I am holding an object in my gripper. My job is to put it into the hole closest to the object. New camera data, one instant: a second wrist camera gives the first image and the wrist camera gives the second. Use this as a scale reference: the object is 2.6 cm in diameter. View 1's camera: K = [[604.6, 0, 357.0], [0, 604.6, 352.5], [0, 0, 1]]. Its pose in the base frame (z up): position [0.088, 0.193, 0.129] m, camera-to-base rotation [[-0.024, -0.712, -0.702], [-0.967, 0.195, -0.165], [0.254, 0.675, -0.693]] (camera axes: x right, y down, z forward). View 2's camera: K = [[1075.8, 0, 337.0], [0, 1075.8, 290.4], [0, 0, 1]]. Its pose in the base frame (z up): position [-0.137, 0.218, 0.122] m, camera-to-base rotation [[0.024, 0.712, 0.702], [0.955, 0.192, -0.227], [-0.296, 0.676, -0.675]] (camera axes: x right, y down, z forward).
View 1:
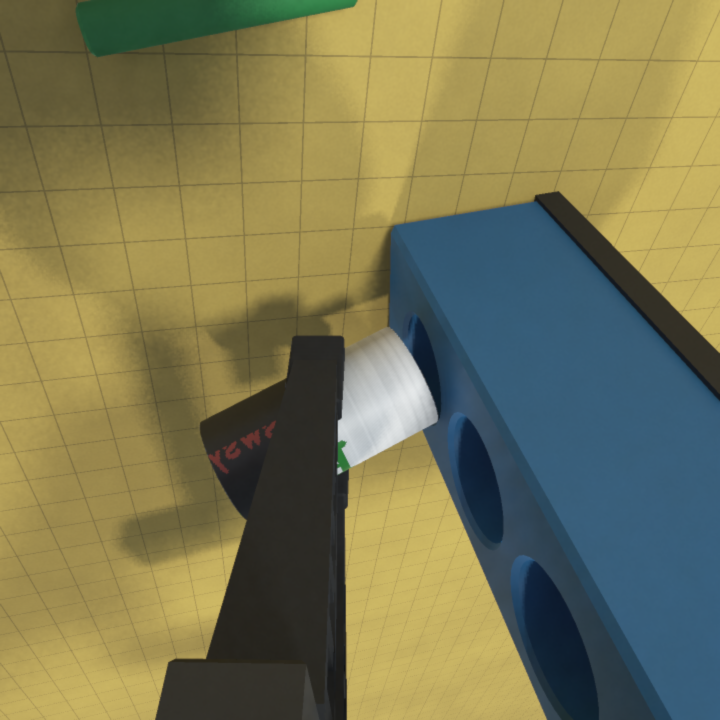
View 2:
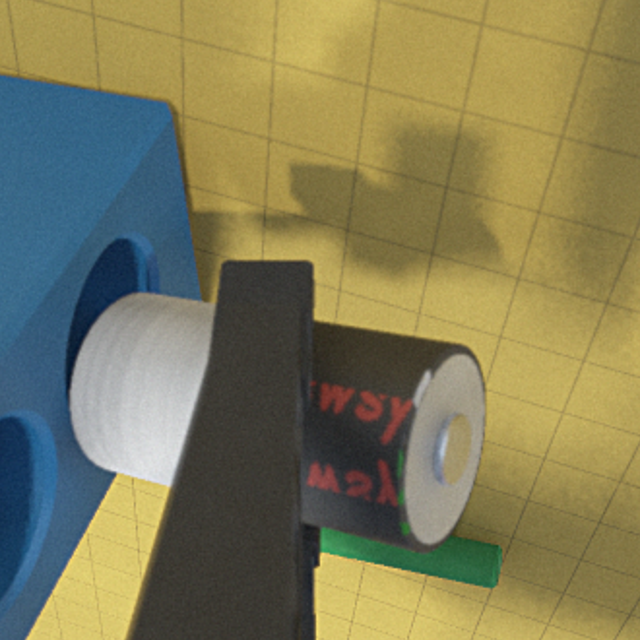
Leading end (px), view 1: (411, 373)
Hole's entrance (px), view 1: (420, 368)
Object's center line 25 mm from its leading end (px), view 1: (320, 421)
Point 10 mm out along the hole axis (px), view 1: (382, 376)
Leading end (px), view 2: (132, 381)
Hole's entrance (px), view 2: (116, 331)
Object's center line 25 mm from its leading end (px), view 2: (276, 412)
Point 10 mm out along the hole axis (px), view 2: (179, 345)
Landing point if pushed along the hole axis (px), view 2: (106, 375)
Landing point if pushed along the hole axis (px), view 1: (427, 370)
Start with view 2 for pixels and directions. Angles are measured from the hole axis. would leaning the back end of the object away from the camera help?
yes
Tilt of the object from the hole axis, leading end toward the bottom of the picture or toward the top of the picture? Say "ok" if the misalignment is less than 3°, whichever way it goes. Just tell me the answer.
ok
